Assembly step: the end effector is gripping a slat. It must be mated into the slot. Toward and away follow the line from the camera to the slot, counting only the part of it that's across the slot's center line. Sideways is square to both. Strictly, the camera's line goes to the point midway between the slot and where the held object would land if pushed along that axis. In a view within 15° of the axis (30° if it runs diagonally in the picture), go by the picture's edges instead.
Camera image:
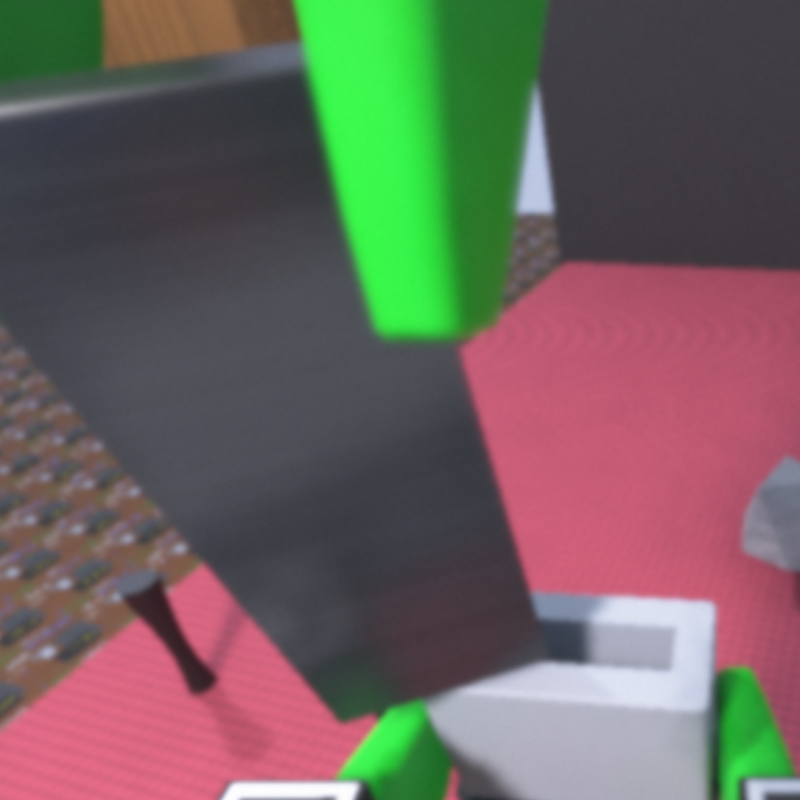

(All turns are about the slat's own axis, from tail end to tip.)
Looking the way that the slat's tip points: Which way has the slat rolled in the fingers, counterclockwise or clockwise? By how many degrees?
counterclockwise, 25°
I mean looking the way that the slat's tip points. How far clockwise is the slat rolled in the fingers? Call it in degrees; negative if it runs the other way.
-25
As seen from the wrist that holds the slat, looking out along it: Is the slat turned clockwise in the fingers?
no
